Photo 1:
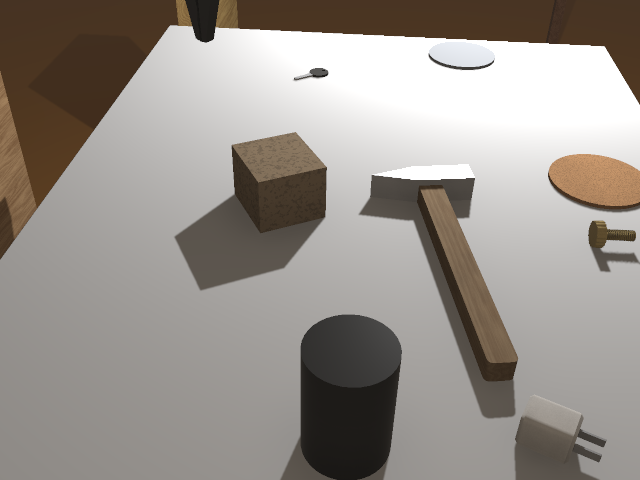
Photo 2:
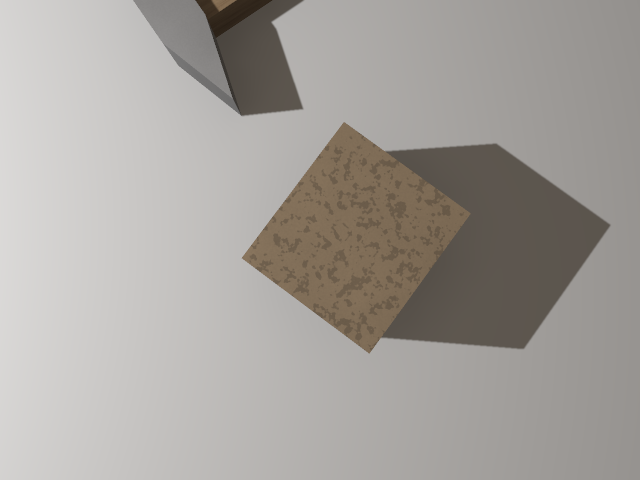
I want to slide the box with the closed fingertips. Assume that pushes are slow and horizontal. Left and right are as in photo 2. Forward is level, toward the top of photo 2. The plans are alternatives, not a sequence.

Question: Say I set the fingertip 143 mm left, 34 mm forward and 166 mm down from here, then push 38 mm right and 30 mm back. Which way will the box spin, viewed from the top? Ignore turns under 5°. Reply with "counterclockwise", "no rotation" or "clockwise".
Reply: counterclockwise

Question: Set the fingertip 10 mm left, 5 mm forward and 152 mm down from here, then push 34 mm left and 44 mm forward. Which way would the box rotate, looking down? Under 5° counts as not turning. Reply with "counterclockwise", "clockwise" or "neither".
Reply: counterclockwise

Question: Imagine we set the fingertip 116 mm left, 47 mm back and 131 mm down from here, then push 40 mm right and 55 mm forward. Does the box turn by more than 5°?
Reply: No.

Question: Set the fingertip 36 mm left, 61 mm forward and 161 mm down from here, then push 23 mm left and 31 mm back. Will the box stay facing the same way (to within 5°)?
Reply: Yes

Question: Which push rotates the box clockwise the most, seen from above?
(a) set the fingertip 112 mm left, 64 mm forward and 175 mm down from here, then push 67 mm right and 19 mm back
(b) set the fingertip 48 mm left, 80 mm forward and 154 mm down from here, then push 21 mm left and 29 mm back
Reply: (a)

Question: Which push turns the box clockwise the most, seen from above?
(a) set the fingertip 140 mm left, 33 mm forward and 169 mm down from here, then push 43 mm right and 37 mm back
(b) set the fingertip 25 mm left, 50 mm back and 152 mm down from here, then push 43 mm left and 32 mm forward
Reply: (b)

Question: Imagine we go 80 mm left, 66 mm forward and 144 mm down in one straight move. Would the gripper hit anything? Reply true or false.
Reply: true
